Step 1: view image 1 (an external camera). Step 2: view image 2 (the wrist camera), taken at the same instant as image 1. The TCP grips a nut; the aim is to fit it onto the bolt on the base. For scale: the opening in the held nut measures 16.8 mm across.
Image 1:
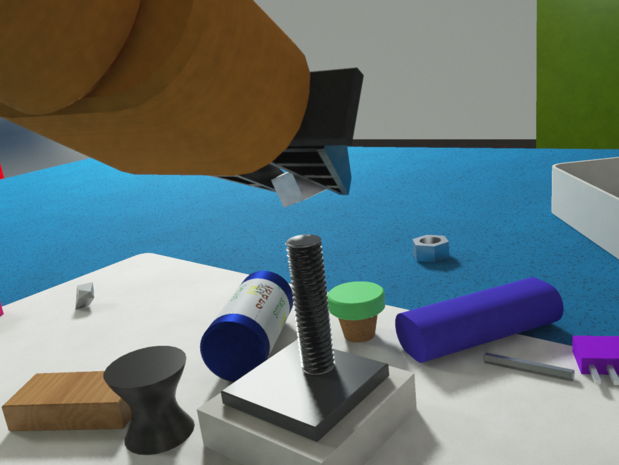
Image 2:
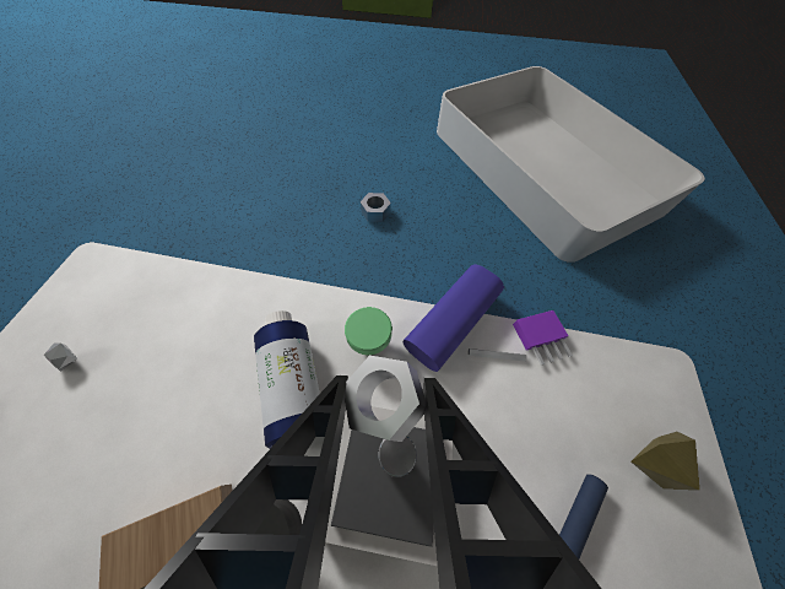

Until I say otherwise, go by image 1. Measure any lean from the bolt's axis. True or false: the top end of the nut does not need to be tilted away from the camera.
True

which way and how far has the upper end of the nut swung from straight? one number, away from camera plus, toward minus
+10°

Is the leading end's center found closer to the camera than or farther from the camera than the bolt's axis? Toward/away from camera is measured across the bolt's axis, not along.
Farther

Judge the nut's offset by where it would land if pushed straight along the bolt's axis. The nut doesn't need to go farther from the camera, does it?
No, it doesn't.

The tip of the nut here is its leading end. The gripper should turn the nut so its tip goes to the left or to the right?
So the tip goes to the left.

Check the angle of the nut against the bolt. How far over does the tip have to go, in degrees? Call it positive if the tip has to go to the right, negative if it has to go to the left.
-18°

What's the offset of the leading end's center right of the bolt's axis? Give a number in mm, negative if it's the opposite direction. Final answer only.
6.5
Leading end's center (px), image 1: (313, 193)
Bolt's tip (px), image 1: (303, 239)
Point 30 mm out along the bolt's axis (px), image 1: (295, 171)
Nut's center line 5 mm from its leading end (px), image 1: (308, 183)
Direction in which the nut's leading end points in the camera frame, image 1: [0.41, 0.90, 0.12]
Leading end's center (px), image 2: (391, 400)
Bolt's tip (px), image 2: (397, 454)
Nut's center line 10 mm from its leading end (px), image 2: (382, 396)
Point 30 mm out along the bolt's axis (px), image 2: (401, 451)
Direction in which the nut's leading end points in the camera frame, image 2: [0.32, 0.45, 0.83]
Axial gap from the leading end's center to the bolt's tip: 15.7 mm
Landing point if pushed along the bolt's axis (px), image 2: (390, 407)
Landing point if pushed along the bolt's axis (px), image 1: (316, 227)

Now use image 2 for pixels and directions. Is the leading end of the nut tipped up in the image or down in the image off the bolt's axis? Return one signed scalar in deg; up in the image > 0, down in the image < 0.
1

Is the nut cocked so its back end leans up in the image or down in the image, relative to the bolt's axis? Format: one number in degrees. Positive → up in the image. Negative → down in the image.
-1

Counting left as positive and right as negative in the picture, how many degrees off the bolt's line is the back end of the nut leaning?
20°
